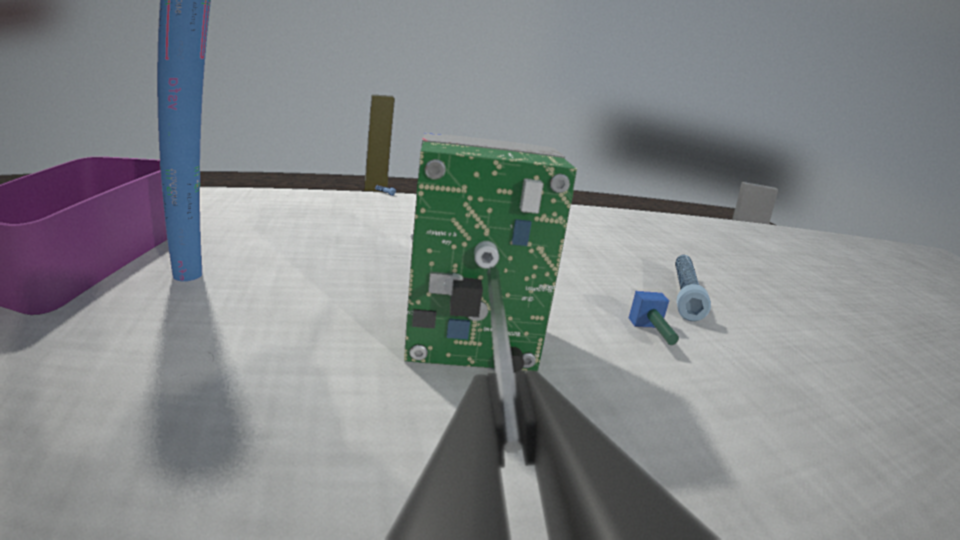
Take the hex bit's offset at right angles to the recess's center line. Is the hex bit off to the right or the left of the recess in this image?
The right

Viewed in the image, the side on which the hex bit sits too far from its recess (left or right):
Right

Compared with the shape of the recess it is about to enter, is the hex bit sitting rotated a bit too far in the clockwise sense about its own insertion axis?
No

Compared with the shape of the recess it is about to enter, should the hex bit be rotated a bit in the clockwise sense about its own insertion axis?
Yes

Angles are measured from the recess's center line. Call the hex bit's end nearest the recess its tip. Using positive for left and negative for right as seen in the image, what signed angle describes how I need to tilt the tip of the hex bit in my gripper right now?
2.1°

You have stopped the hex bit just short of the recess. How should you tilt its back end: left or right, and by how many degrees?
Right, 2.1°

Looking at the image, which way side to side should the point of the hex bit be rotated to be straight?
Left

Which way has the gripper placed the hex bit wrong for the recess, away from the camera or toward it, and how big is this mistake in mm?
Away from the camera, 1 mm.
